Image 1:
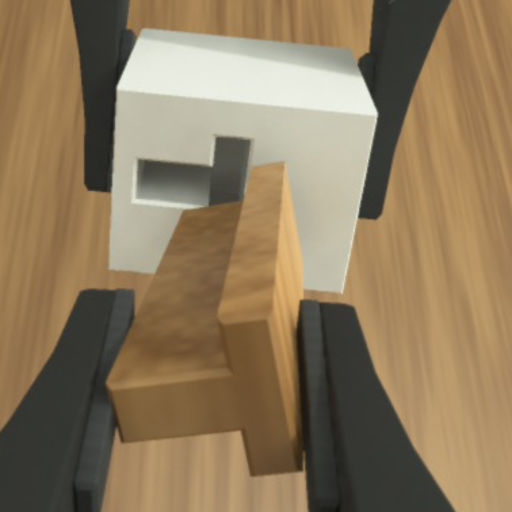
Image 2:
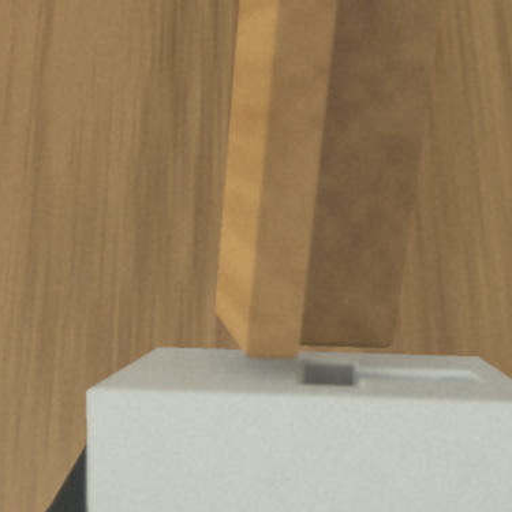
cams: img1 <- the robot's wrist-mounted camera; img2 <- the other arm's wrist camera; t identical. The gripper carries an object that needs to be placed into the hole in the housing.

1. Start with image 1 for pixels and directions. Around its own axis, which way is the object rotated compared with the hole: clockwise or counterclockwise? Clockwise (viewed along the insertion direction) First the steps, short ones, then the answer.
Across its leading end, its midline runs from (191, 228) to (290, 212)
Matched to the hole, that would run from (190, 213) to (290, 227)
So it's rolled about 17° counterclockwise
Answer: counterclockwise
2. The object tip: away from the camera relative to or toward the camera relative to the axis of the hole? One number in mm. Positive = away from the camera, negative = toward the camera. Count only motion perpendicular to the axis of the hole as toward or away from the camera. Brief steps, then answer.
Image 1: leading end at (240, 220), hole at (190, 186)
Image 2: leading end at (306, 338), hole at (387, 373)
Let g be the gap along the axis, d the offset away from image 1's camera, and s the offset to the right in image 1
s ≈ 9.1 mm
In image 1 it looks 4.7 mm out along the axis: 0.42 g + 0.9 d - 0.07 s = 4.7
In image 2 it looks 3.7 mm out along the axis: 0.99 g + 0.14 d - 0.02 s = 3.7
Solving: g = 3.3 mm, d = 4.4 mm
Answer: 4.4
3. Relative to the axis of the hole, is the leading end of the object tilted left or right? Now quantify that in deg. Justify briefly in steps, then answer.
Leading end at (240, 220)
50 mm back along its center line: (210, 354)
If it were straight, that would be at (238, 411)
The difference has a component of 33.0 px left
At about 8.5 px/mm, that's 33.0 / 8.5 = 3.9 mm
Its tail end leans asin(3.9 / 50) = 4° that way, so its leading end points right
Answer: 4 degrees right
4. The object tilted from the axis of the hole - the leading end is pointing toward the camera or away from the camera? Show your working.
If it were straight, the object would be seen about 27° from end-on
It's seen about 19° from end-on
Its tail end leans 27 - 19 = 8° toward the camera, so its leading end points away from the camera
Answer: away
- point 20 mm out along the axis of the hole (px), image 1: (182, 241)
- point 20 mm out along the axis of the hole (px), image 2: (395, 191)
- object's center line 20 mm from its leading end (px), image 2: (326, 163)
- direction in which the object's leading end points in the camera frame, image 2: [-0.10, 0.95, 0.29]
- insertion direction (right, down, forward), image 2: [-0.02, 0.99, 0.14]
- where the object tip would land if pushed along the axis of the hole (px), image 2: (305, 366)
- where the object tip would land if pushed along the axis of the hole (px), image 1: (240, 212)
